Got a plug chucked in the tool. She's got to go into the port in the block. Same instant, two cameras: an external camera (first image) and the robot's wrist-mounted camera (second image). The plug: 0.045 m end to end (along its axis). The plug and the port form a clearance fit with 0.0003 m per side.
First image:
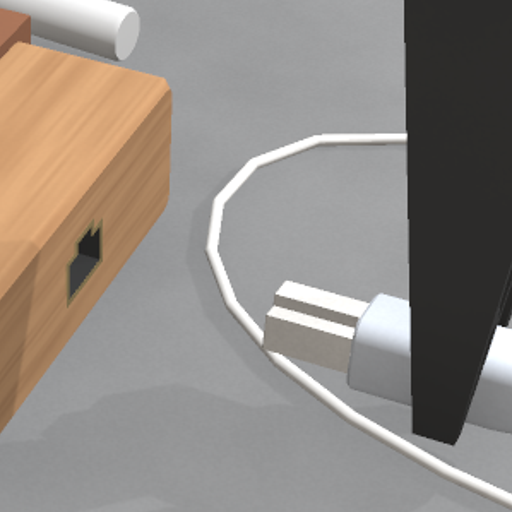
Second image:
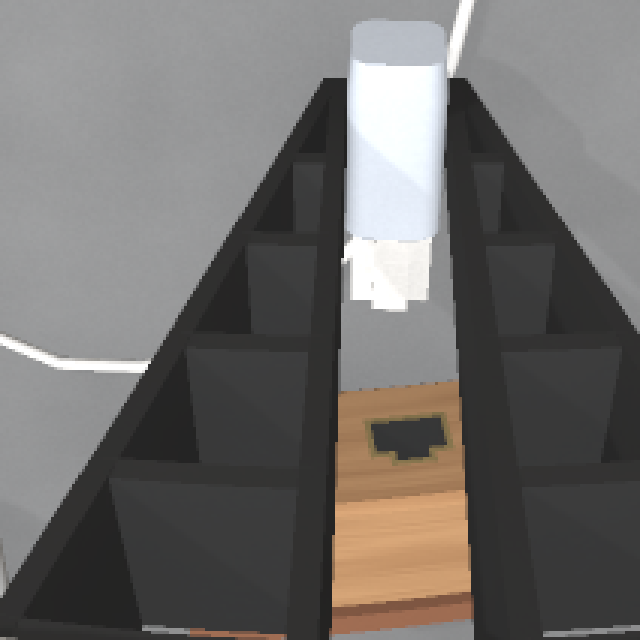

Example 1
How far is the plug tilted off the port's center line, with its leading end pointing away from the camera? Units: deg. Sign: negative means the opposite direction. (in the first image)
1

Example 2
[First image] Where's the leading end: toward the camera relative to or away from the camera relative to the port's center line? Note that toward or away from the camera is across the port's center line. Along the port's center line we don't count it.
Away

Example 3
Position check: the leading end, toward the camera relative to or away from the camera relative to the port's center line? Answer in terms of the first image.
Away

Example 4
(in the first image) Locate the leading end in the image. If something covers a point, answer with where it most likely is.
(276, 315)

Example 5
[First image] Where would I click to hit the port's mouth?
(84, 262)

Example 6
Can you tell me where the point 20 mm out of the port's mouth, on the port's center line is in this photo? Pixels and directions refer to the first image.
(195, 294)

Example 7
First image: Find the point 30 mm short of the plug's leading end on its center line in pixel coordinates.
(450, 365)

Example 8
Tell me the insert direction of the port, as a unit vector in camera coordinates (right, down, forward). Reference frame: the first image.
[-0.92, -0.27, 0.28]

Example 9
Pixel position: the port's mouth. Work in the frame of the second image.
(408, 434)

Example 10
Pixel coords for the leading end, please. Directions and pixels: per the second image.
(389, 288)

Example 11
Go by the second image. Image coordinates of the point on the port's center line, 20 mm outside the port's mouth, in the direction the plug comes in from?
(411, 355)

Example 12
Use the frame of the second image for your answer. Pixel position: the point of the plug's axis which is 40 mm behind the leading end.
(397, 74)

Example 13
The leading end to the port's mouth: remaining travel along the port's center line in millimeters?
33.1 mm

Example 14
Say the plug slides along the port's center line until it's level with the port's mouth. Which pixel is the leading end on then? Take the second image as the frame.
(386, 425)

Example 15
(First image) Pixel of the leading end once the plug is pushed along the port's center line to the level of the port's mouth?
(93, 263)

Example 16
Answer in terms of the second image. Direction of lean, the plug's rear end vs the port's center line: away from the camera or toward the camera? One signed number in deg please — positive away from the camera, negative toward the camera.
-1
